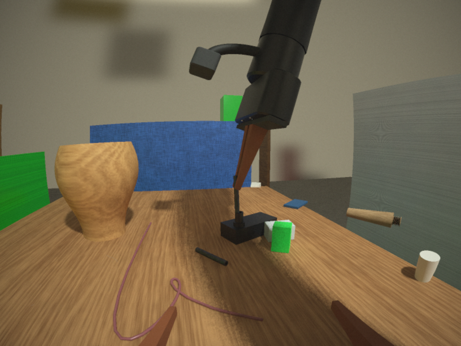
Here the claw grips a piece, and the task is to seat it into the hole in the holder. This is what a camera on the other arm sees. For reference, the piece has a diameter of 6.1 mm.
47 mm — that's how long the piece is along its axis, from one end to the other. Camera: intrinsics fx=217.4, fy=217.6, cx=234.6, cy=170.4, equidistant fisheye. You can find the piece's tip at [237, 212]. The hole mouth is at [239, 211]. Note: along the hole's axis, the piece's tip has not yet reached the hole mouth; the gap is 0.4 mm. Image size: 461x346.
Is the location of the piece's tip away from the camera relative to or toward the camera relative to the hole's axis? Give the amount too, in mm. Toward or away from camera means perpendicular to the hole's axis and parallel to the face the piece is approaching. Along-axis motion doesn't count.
Can't tell exactly from this view: somewhere between 12.0 mm toward and 5.0 mm away. I'd look again from closer, or from another side.

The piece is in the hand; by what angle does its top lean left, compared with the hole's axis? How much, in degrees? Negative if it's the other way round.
+2

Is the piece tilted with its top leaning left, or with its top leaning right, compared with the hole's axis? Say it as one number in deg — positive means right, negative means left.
-2
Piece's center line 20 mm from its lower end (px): [236, 196]
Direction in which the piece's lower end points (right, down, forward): [0.04, 1.00, 0.06]
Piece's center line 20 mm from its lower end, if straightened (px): [237, 197]
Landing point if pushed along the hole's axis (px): [237, 212]
